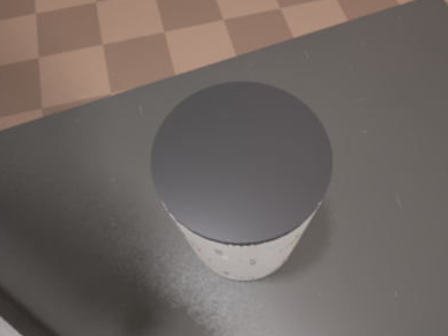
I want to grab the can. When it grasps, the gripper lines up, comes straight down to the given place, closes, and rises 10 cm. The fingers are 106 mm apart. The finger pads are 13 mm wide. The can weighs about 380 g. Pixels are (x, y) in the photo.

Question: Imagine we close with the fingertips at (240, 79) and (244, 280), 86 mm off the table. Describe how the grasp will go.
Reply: It's held firmly, and lifts cleanly.
